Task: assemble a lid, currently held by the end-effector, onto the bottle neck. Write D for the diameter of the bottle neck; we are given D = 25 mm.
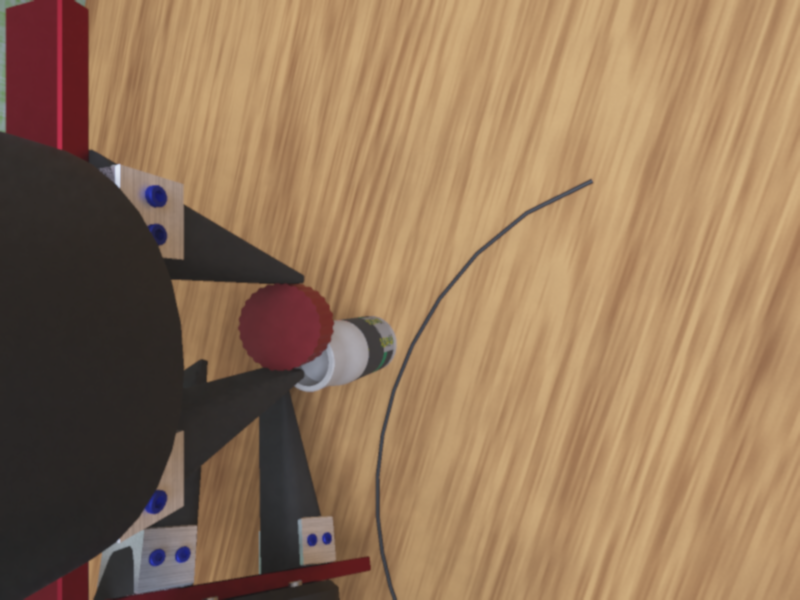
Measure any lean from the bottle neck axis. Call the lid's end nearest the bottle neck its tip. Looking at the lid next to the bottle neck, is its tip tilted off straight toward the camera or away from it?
Its tip is tilted off away from the camera.
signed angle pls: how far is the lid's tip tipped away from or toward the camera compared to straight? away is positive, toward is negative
+11°
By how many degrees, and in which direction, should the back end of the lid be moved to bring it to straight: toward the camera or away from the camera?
11°, away from the camera
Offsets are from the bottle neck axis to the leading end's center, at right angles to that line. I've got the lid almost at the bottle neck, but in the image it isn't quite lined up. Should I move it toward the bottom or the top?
bottom
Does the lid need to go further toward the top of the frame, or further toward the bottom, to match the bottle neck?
Further toward the bottom
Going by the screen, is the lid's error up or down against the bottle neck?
The error is up on the screen.
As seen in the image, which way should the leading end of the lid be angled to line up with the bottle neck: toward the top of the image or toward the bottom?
bottom
